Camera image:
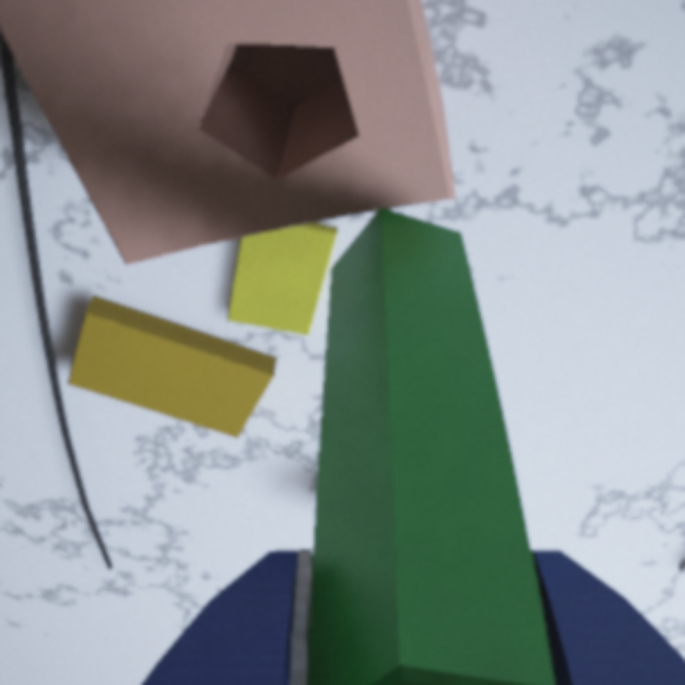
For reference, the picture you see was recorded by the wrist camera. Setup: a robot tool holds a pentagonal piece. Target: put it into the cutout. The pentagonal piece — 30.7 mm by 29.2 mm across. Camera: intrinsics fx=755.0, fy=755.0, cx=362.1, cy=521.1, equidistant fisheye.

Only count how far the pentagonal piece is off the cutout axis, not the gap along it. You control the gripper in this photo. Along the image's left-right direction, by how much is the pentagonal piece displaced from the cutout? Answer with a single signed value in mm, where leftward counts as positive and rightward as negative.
-29 mm
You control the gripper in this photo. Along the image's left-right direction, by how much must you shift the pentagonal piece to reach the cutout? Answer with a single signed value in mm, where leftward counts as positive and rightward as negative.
+29 mm
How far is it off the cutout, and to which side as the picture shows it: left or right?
29 mm to the right
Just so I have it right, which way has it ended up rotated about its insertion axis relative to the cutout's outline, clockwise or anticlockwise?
Clockwise
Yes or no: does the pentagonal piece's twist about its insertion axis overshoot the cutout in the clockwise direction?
Yes
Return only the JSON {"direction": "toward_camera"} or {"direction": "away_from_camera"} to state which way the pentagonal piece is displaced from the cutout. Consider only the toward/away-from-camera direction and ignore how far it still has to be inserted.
{"direction": "away_from_camera"}
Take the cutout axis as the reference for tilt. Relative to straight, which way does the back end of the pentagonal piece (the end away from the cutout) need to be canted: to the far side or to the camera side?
Far side
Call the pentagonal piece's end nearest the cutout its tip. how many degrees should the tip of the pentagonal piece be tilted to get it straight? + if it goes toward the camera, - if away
+8.4°
